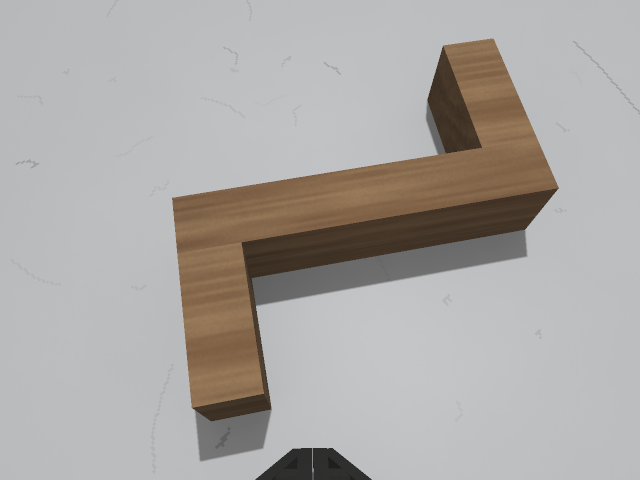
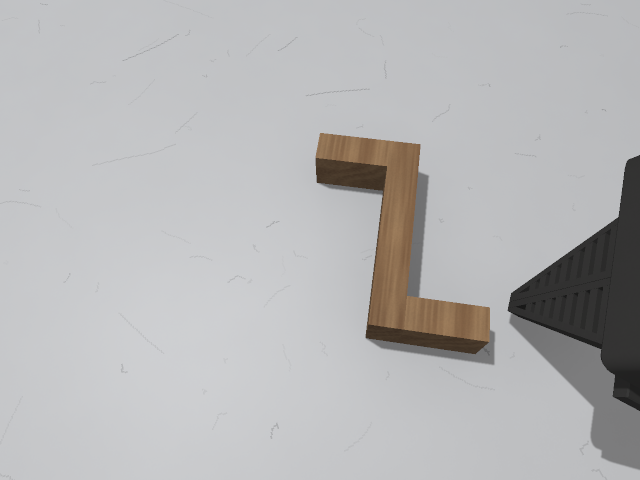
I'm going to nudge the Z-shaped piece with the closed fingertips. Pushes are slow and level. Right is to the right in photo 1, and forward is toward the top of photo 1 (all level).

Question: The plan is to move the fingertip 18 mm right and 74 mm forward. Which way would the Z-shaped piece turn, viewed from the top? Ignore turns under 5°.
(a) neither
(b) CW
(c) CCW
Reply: a
